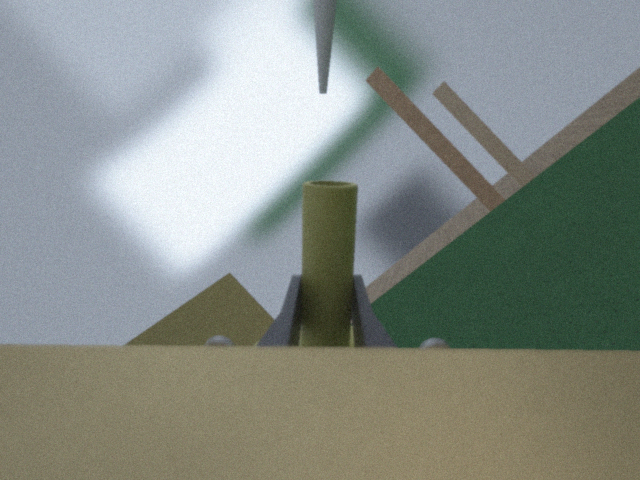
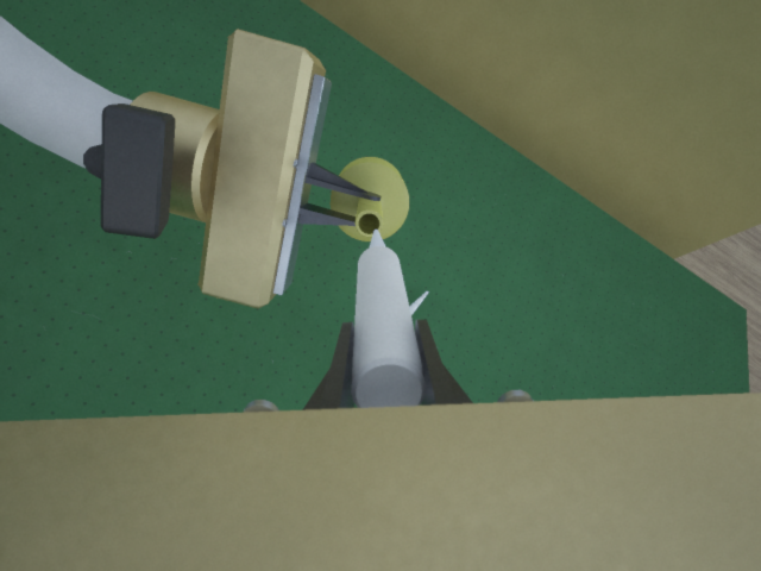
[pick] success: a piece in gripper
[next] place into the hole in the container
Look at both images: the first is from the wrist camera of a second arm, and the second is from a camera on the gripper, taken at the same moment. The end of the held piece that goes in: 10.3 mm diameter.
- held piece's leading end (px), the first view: (322, 93)
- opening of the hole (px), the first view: (330, 183)
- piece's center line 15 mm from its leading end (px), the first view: (324, 28)
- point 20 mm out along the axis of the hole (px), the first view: (332, 103)
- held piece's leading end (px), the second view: (376, 231)
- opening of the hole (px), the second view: (369, 223)
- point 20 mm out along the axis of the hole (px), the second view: (368, 233)
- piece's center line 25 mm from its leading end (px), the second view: (377, 247)
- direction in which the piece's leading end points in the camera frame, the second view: [-0.03, -0.37, 0.93]
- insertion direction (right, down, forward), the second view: [-0.02, -0.37, 0.93]
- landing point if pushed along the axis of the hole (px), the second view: (375, 220)
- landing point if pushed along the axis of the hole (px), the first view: (320, 181)
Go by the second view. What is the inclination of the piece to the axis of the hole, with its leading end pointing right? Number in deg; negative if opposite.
-1
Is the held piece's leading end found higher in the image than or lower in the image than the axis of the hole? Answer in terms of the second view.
higher
